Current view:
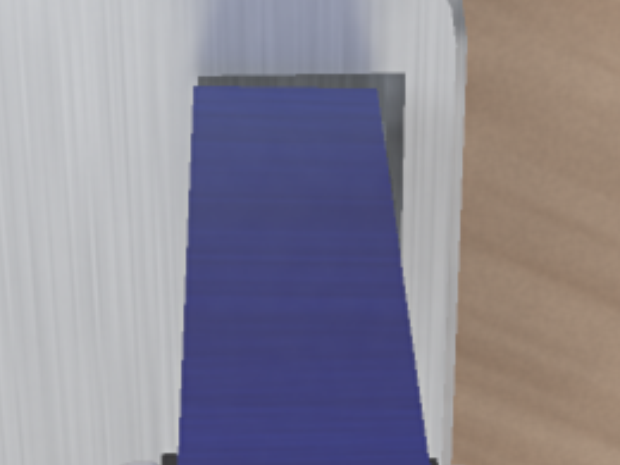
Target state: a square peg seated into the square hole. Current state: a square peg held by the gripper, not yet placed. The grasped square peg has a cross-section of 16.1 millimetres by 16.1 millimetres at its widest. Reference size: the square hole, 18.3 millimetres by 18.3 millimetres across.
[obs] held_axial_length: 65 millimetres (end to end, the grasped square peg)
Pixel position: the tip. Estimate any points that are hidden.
[282, 167]

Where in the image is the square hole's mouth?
[302, 169]

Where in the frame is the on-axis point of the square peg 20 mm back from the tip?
[286, 269]

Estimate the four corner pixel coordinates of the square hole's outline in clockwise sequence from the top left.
[198, 76], [405, 72], [401, 259], [203, 261]

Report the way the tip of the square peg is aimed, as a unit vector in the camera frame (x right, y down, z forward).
[0.01, -0.53, 0.85]

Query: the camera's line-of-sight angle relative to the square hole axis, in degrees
24

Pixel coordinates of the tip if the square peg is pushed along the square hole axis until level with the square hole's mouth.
[282, 159]

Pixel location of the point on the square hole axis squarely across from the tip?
[302, 178]

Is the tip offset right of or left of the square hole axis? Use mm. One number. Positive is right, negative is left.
-1.8

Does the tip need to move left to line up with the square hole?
No

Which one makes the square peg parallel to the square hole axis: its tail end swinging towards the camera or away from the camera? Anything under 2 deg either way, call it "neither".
neither

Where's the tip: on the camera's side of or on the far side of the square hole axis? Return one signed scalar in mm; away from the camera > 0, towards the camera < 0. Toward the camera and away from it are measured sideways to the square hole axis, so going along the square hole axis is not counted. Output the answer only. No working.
-1.1

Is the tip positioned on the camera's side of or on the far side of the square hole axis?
Camera's side

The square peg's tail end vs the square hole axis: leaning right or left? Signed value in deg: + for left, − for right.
-1
